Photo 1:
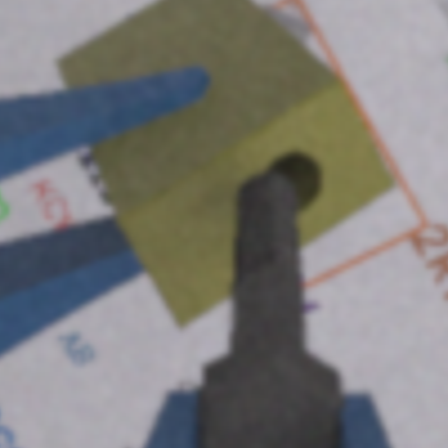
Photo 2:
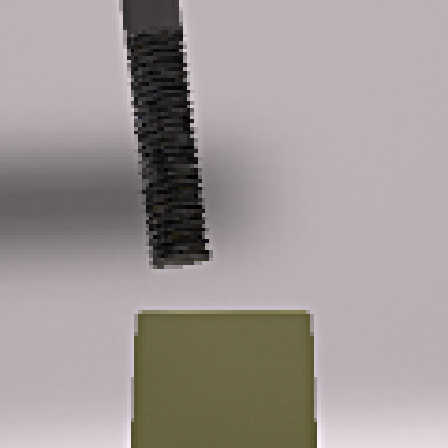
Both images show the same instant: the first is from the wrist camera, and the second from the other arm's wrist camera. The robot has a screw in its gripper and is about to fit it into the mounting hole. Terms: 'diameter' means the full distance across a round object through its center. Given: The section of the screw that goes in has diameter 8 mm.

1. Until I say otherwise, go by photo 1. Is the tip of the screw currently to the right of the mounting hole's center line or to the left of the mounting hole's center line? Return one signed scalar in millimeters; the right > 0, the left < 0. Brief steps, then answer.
Tip at (266, 200), mounting hole at (292, 183)
Gap along the axis ≈ 11.0 mm
Pushed straight in, it lands at (245, 170)
Its miss has a component of 47.6 px to the left
Scale that way ≈ 7.12 px/mm
Offset = 47.6 / 7.12 = 6.7 mm
So: -6.7
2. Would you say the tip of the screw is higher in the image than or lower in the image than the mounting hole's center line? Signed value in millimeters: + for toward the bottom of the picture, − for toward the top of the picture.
-2.5
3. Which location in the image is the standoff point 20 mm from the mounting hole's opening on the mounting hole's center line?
(338, 241)
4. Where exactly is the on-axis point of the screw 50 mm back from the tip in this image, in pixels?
(269, 411)
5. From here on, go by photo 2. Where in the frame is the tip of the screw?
(180, 263)
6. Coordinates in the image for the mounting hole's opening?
(223, 363)
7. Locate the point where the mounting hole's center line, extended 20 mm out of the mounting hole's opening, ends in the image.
(223, 208)
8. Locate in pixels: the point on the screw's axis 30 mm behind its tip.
(153, 34)
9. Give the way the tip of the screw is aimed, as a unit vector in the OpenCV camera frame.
[0.13, 0.93, -0.33]
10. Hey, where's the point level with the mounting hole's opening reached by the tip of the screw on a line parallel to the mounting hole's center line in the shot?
(178, 353)
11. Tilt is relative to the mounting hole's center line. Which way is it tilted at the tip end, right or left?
right
